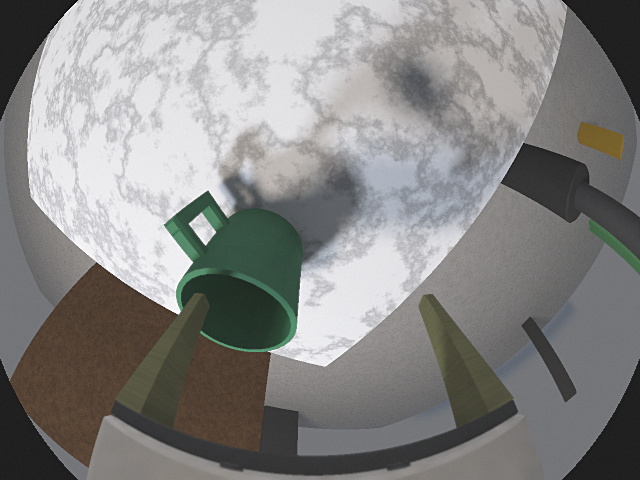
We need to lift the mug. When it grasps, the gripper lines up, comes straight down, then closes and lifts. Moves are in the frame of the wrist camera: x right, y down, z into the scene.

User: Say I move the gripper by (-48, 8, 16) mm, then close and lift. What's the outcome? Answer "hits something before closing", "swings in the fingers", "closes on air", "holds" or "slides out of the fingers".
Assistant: holds

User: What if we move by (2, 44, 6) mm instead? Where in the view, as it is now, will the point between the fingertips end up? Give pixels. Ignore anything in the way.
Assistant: (318, 374)

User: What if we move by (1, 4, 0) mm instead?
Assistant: (316, 312)

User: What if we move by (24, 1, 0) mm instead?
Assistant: (364, 307)

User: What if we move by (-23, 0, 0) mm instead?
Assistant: (265, 303)
